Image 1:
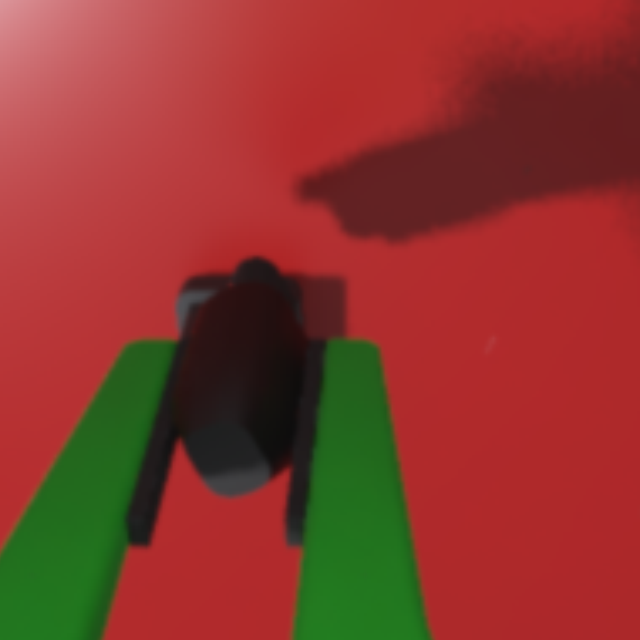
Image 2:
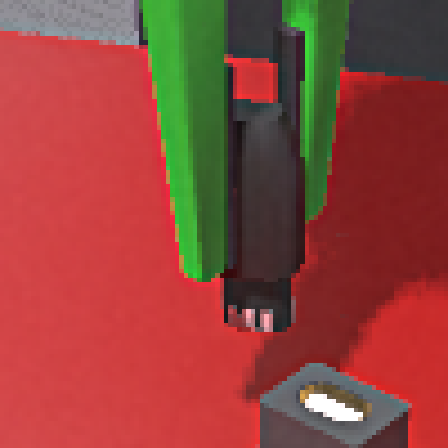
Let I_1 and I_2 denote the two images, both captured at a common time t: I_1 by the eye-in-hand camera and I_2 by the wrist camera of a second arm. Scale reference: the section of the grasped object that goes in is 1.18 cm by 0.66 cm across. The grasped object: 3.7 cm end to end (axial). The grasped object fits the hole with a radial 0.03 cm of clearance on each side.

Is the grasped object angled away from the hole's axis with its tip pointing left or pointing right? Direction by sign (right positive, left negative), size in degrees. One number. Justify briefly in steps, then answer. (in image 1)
Tip at (266,292)
30 mm back along its center line: (236,422)
If it were straight, that would be at (238,431)
The difference has a component of 4.0 px left
At about 8.73 px/mm, that's 4.0 / 8.73 = 0.5 mm
Its rear end leans asin(0.5 / 30) = 1° that way, so its tip points right
=> 1
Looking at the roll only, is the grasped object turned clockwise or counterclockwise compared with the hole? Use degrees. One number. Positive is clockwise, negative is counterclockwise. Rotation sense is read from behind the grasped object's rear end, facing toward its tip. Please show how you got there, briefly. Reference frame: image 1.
Across its tip, its midline runs from (244,300) to (288,284)
Matched to the hole, that would run from (241,292) to (290,292)
So it's rolled about 23° counterclockwise
=> -23
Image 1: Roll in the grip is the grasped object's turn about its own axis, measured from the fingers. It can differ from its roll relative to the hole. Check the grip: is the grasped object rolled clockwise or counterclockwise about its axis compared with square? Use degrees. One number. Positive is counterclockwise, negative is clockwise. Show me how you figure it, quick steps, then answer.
Across its tip, its midline runs from (244,300) to (288,284)
Square in the fingers, that would run from (241,292) to (290,292)
So it's rolled about 23° counterclockwise
=> 23
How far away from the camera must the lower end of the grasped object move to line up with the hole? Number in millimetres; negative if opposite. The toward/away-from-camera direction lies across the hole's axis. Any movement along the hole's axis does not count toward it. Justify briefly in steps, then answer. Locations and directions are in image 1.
Image 1: tip at (266,292), hole at (232,402)
Image 2: tip at (258,320), hole at (334,402)
Let g be the gap along the axis, d the offset away from image 1's camera, and s the offset to the right in image 1
s ≈ 1.5 mm
In image 1 it looks -15.5 mm out along the axis: 0.62 g + 0.78 d - 0.01 s = -15.5
In image 2 it looks 13.2 mm out along the axis: 0.82 g - 0.44 d + 0.37 s = 13.2
Solving: g = 3.3 mm, d = -22.5 mm
=> 22.5
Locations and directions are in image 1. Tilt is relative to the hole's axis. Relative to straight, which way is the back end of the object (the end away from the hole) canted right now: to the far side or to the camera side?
Camera side
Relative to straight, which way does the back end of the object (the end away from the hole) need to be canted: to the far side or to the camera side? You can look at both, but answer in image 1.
Far side
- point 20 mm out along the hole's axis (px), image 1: (213,493)
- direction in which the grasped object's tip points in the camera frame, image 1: [0.01, -0.51, 0.86]
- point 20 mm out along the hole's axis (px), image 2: (338,294)
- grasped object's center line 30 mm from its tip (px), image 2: (251,153)
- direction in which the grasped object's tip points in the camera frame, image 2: [0.02, 0.77, 0.64]
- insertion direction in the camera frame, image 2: [-0.02, 0.76, 0.65]
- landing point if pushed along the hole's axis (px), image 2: (258,338)
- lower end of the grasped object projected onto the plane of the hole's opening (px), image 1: (268,279)
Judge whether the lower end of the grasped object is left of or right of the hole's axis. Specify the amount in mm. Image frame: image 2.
left, 12.7 mm
